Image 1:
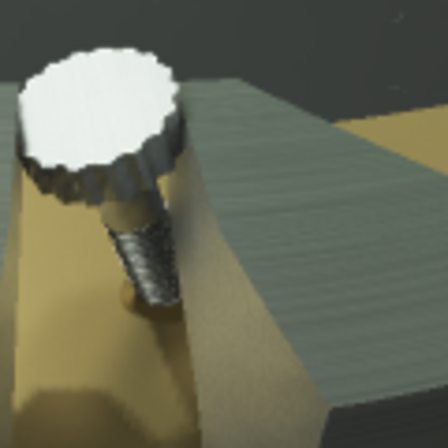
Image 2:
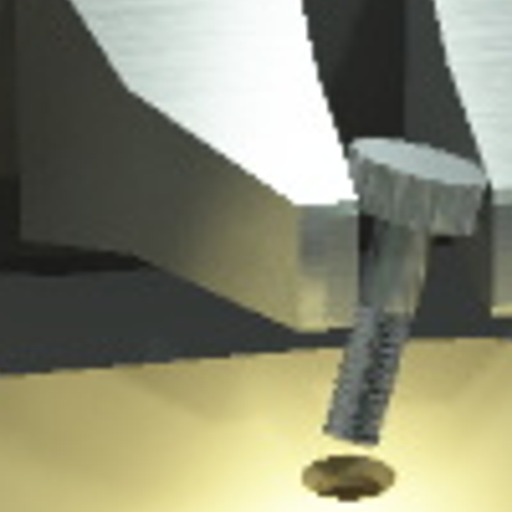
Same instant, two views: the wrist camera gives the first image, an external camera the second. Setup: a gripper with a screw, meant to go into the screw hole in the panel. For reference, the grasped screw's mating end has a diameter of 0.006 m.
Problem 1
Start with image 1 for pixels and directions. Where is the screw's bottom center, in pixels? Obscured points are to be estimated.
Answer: (164, 284)

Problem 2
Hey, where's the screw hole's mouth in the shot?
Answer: (165, 293)

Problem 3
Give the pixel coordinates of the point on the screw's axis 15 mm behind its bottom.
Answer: (129, 201)

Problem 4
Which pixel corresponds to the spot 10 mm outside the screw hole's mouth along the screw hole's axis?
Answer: (171, 226)

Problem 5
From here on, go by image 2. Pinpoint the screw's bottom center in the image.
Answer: (350, 437)

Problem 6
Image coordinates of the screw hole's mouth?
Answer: (349, 477)

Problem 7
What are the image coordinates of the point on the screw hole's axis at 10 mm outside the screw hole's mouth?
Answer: (349, 387)

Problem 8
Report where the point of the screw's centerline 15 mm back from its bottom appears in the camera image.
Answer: (388, 293)

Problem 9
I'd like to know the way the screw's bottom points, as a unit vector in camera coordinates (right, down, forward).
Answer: [-0.23, 0.93, 0.28]

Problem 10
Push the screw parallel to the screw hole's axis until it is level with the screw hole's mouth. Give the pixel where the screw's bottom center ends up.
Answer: (350, 467)

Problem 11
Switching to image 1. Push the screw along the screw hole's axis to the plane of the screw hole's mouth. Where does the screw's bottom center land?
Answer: (162, 306)

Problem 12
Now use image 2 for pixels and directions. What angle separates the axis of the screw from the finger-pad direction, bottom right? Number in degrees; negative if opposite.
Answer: -16

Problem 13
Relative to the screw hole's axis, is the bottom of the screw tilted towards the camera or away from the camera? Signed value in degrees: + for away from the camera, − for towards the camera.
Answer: -14

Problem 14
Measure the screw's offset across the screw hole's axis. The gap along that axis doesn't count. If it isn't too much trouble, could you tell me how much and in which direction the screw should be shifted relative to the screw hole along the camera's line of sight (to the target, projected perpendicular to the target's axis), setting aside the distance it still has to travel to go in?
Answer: 2 mm toward the camera

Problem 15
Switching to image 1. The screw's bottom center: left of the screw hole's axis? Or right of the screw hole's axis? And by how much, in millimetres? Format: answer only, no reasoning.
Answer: 0 mm
